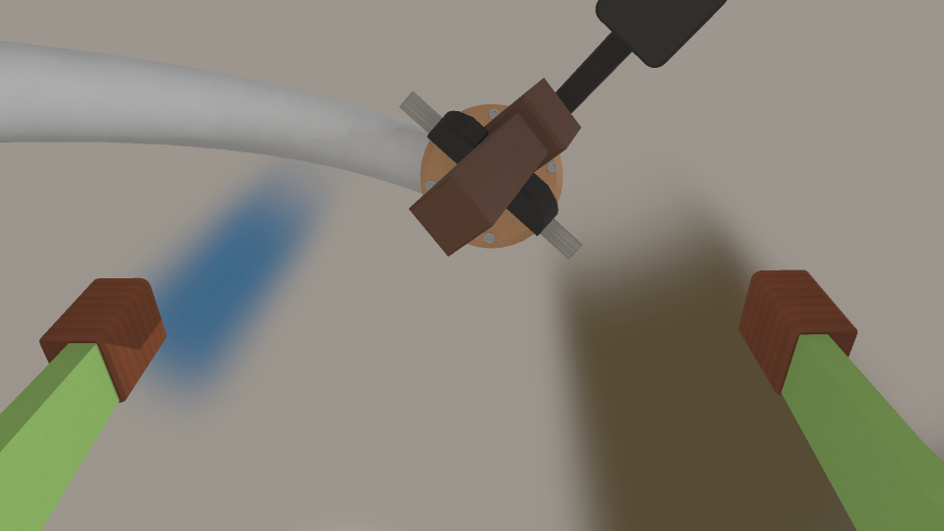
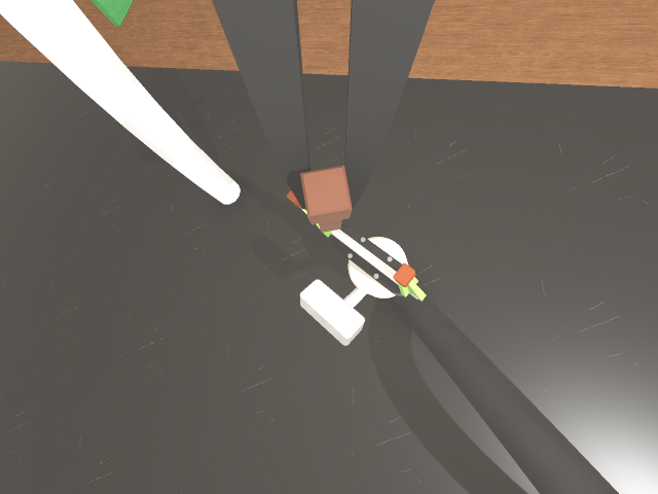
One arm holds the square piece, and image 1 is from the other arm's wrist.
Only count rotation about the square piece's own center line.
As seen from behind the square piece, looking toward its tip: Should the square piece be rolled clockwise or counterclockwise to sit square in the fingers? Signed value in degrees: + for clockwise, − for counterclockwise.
+10.6

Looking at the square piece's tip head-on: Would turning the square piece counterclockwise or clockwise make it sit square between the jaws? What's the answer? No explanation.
counterclockwise

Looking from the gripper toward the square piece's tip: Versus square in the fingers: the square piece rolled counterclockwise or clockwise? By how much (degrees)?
counterclockwise, 10.6°

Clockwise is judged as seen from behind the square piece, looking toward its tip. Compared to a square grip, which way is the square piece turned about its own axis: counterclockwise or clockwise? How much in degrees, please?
counterclockwise, 10.6°

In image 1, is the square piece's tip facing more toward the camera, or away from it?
toward
